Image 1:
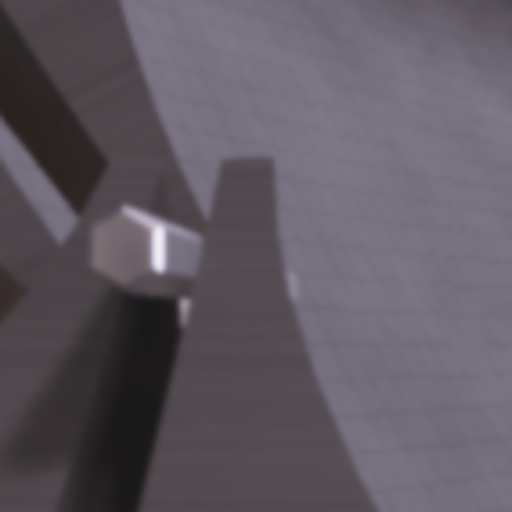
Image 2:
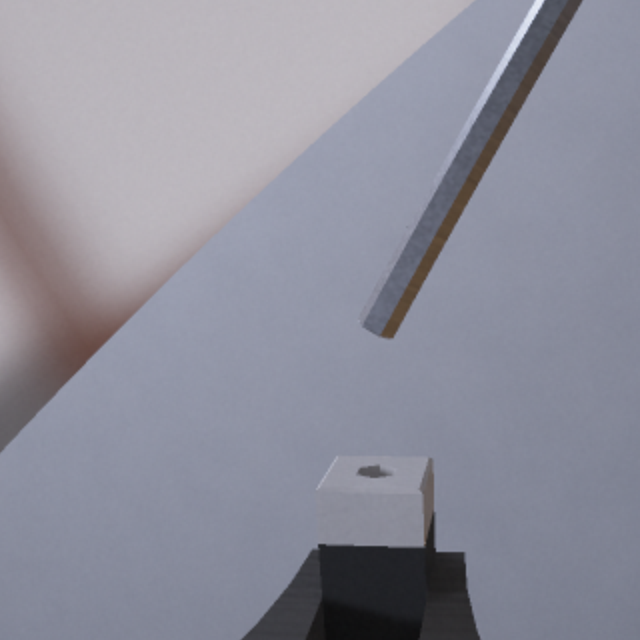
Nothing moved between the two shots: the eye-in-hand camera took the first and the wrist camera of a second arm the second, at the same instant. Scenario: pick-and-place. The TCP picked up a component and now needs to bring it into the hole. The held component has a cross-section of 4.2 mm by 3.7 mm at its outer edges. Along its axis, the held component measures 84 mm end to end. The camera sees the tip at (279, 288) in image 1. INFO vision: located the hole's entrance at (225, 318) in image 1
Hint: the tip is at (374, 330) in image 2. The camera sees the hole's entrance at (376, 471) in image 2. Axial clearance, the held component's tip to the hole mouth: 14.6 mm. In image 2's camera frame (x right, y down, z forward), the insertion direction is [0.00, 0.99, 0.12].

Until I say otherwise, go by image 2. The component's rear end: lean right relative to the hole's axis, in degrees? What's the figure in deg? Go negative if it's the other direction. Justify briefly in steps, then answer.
Tip at (374, 330)
30 mm back along its center line: (516, 75)
If it were straight, that would be at (372, 38)
The difference has a component of 143.5 px right
At about 9.79 px/mm, that's 143.5 / 9.79 = 14.7 mm
Its rear end leans asin(14.7 / 30) = 29° that way, so its tip points left
Answer: 29
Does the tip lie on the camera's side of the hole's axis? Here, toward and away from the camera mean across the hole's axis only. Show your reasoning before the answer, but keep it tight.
Image 2: tip at (374, 330), hole at (376, 471)
Image 1: tip at (279, 288), hole at (225, 318)
Let g be the gap along the axis, d the offset away from image 2's camera, and s the offset to the right in image 2
s ≈ 0.2 mm
In image 2 it looks 14.5 mm out along the axis: 0.95 g + 0.31 d = 14.5
In image 1 it looks 2.1 mm across the axis (right is positive): 0.99 d - 0.11 s = 2.1
Solving: g = 14.6 mm, d = 2.1 mm
Answer: no
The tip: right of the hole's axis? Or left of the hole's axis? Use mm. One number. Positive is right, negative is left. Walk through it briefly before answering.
Tip at (374, 330), hole at (376, 471)
Gap along the axis ≈ 14.6 mm
Pushed straight in, it lands at (378, 465)
Its miss has a component of 2.1 px right
Scale that way ≈ 9.45 px/mm
Offset = 2.1 / 9.45 = 0.2 mm
Answer: 0.2
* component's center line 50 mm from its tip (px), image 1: (213, 272)
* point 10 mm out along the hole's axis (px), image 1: (252, 287)
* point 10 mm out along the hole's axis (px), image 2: (373, 378)
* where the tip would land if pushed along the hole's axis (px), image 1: (237, 334)
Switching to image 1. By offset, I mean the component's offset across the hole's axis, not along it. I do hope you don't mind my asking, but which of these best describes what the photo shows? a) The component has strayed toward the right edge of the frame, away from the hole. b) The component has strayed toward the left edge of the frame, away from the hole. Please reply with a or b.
a
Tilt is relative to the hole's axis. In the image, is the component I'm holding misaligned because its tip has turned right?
Yes
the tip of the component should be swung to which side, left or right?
left
